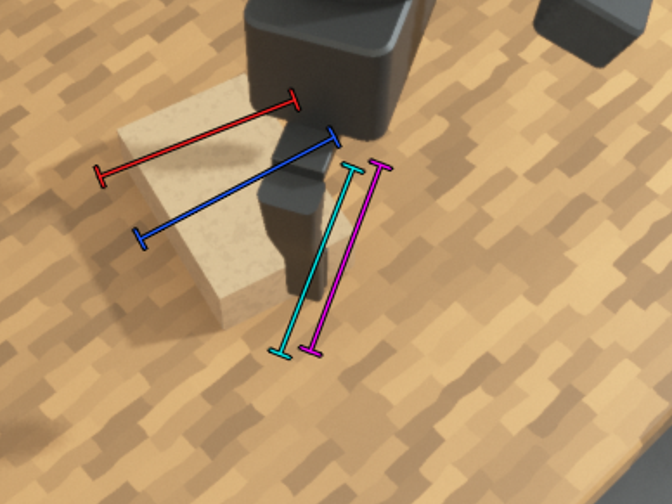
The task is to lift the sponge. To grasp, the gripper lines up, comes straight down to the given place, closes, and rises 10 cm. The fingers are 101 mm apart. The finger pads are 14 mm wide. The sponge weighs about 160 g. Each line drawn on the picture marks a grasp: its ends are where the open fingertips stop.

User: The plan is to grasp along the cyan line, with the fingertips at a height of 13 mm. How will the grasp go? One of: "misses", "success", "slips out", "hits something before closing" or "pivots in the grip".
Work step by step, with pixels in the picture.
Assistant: Open fingertips: (280, 353) and (352, 168)
Way in: clear.
The fingers overlap it by 16 mm from their tips.
They meet a corner or a slope.
That's too steep for friction to hold.
Answer: slips out
